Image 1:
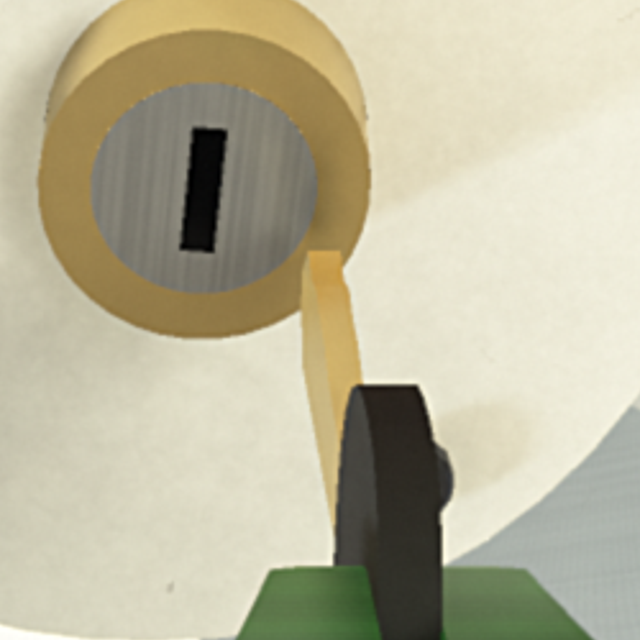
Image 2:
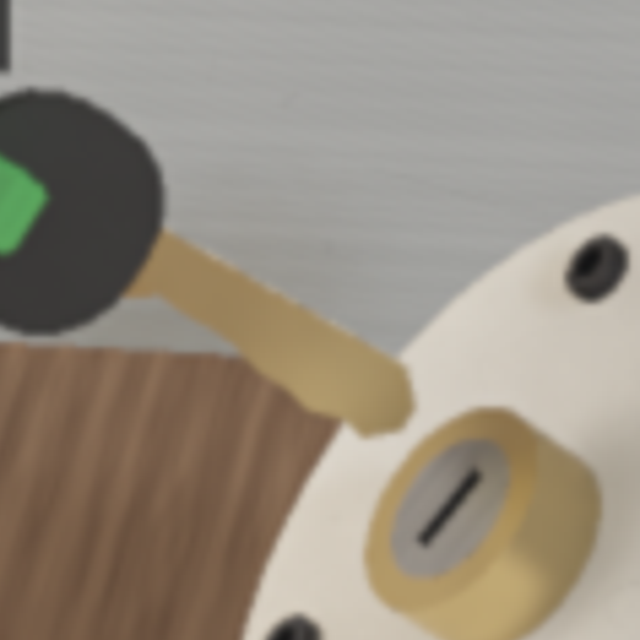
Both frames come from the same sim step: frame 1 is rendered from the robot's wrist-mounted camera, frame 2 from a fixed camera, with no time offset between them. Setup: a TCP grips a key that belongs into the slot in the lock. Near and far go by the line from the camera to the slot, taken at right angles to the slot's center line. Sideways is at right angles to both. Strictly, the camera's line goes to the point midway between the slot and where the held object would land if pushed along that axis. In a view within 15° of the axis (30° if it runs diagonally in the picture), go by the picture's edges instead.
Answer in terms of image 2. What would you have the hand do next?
Swing the key's tail end 5 degrees toward the top of the picture and 3 degrees nearer to the camera, pivoting on its leading end. Twist it 4 degrees clockwise, as seen from its tail end. Shift the key 0.004 m toward the bottom of the picture and 0.007 m nearer to the camera. Then guide it straight in.
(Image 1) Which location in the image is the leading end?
(317, 287)
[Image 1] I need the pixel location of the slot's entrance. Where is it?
(203, 190)
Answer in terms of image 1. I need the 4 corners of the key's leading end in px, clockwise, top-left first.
(302, 269), (334, 269), (332, 306), (300, 306)
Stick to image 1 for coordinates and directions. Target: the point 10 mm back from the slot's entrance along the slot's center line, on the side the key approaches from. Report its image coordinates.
(200, 264)
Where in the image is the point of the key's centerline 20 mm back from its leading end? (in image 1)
(346, 426)
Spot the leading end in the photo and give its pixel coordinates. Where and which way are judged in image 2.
(405, 416)
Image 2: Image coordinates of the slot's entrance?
(450, 508)
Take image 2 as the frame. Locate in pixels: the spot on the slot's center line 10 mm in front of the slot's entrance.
(371, 453)
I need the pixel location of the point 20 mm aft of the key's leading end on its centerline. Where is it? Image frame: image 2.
(229, 317)
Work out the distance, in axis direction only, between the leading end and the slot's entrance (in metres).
0.005
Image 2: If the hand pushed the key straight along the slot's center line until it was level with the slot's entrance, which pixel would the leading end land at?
(441, 441)
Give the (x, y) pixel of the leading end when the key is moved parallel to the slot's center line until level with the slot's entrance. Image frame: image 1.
(316, 253)
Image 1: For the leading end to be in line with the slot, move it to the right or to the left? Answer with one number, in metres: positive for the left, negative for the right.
0.007
